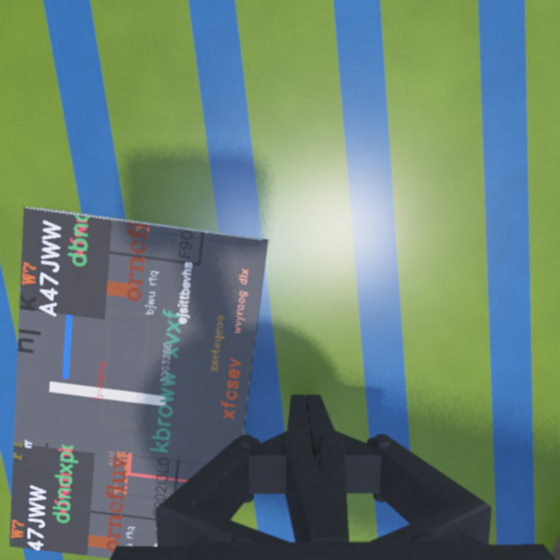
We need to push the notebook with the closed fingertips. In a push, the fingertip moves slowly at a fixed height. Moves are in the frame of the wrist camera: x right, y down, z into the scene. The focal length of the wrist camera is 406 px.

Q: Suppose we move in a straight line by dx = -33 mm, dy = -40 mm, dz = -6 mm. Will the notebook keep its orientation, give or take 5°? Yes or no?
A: No
